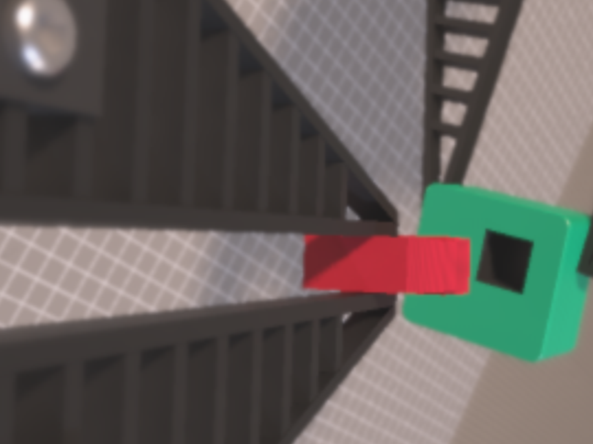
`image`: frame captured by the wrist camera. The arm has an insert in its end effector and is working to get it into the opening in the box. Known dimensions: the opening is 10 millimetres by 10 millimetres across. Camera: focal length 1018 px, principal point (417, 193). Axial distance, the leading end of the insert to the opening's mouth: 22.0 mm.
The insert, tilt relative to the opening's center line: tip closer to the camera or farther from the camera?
Farther
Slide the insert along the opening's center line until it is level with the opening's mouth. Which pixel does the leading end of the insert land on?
(502, 260)
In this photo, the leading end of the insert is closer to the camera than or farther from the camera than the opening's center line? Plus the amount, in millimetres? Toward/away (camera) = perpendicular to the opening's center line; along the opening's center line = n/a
0 mm
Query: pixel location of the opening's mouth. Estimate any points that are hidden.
(504, 261)
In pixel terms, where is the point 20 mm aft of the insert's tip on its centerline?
(400, 264)
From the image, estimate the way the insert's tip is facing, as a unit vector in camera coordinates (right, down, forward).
[0.35, 0.07, 0.93]
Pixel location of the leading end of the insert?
(444, 265)
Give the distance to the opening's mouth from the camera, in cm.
18.8 cm
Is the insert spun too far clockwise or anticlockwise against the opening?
anticlockwise
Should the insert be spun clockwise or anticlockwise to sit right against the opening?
clockwise
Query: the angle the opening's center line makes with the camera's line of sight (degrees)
26
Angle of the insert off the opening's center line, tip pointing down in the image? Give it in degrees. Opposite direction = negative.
2
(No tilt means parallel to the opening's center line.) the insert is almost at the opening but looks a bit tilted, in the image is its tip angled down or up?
its tip is angled down.
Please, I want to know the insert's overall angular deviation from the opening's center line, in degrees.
10
